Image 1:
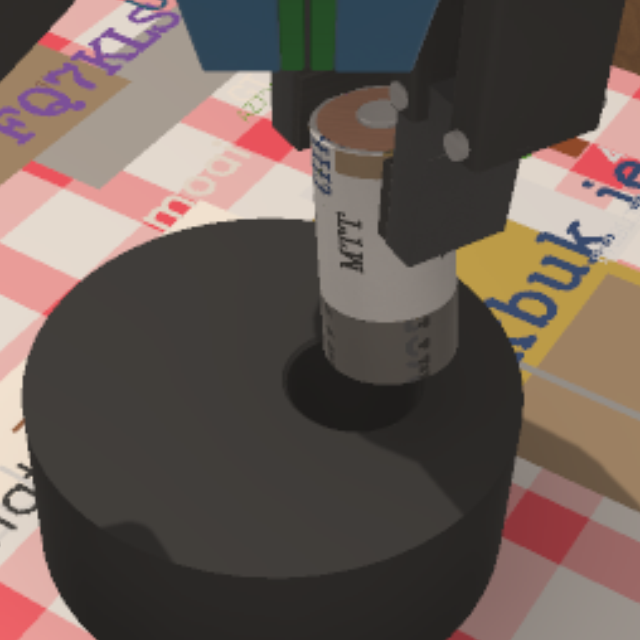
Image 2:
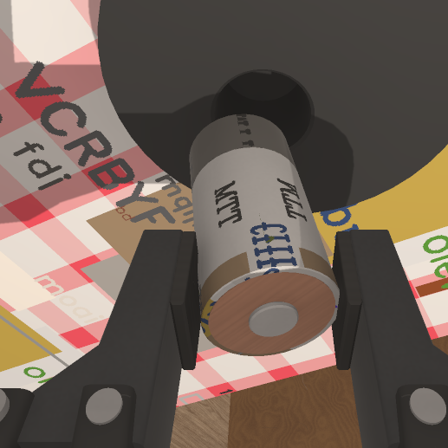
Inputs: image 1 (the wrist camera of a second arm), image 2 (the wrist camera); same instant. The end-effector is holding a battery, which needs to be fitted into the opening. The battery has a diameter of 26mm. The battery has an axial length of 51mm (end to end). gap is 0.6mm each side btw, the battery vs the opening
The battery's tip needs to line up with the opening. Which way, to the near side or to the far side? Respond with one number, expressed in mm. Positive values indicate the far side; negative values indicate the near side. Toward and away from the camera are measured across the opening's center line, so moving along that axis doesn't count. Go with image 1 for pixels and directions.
2.5
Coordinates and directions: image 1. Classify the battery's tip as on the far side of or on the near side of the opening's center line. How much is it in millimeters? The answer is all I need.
near side, 2.5 mm
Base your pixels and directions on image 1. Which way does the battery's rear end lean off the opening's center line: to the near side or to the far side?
far side
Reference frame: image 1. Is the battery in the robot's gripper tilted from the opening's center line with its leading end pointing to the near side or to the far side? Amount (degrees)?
near side, 8 degrees
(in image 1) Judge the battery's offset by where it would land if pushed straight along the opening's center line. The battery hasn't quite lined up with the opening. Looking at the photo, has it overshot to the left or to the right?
It has overshot to the right.
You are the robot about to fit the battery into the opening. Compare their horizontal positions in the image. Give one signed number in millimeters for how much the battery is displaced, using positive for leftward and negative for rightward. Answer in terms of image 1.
-6.9 mm
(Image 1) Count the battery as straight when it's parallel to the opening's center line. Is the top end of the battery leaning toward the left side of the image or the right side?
Left side
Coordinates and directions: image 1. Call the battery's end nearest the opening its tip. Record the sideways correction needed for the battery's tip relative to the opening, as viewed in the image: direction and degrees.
Left, 6°
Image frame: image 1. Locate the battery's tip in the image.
[390, 345]
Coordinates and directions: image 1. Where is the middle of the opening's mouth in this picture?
[353, 379]
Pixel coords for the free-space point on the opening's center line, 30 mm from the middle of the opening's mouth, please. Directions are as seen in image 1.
[360, 268]
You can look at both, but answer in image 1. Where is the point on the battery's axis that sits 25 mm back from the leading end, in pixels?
[386, 237]
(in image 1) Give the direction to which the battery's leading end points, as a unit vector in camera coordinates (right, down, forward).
[0.06, 0.81, 0.59]
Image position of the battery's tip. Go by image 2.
[239, 155]
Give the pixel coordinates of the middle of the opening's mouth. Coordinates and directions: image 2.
[262, 116]
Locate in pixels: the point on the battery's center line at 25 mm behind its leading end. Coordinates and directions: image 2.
[253, 221]
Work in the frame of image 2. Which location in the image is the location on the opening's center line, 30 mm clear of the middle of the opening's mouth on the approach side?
[261, 185]
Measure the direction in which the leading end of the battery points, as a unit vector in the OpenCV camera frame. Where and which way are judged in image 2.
[-0.17, -0.59, 0.79]
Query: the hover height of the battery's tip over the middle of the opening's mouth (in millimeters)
12.9 mm
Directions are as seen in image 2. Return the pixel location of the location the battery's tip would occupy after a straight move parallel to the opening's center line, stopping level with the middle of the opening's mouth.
[241, 129]
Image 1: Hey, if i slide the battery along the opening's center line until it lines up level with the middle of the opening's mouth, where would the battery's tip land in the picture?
[386, 391]
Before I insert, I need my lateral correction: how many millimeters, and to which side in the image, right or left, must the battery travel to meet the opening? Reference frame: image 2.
5.9 mm, right
